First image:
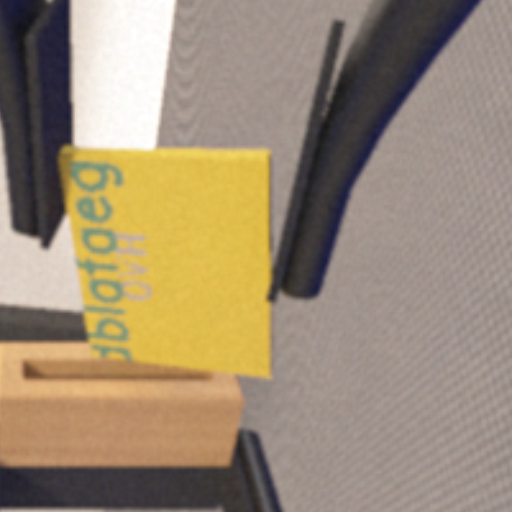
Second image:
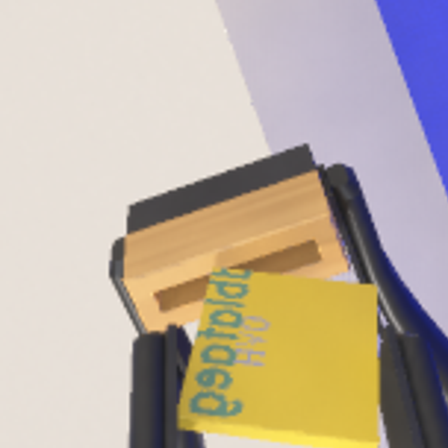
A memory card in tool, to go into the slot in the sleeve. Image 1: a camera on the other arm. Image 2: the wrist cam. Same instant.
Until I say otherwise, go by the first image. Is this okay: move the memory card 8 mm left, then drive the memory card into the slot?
No. Tilt the memory card's tail end 10.7 deg right, pivoting on its leading end. Twist it 22.1 deg counterclockwise, as seen from its tail end. Then make that move, and guide it straight in.
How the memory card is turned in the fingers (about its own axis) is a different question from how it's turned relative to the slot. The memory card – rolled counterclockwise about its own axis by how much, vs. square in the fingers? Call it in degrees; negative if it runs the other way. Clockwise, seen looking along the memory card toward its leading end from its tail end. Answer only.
0.2
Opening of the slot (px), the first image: [116, 368]
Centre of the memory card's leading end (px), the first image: [179, 362]
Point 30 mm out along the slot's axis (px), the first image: [137, 182]
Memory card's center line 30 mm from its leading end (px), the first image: [161, 167]
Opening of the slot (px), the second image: [237, 277]
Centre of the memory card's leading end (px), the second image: [293, 281]
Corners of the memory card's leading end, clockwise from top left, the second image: [212, 266], [376, 284], [375, 296], [212, 277]
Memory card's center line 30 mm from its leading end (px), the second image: [276, 424]
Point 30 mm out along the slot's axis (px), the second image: [254, 413]
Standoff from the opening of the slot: 3 mm
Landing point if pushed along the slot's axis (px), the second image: [290, 270]
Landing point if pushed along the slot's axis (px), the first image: [176, 377]
